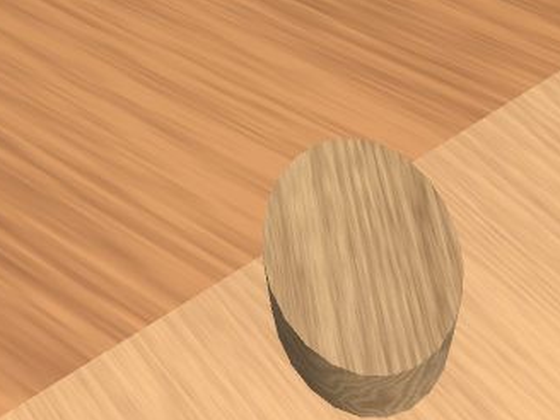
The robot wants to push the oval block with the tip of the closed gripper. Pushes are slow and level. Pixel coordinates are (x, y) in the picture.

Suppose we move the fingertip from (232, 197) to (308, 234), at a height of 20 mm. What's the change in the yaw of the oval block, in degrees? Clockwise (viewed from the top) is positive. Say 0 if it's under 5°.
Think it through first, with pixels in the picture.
In the picture, it goes mostly right.
The center of mass is at (360, 271). Projected to the push's height, it's at (361, 262).
The push's line passes through the center of mass.
Pushing right, through the center of mass, slides it with almost no turn.
Answer: 0
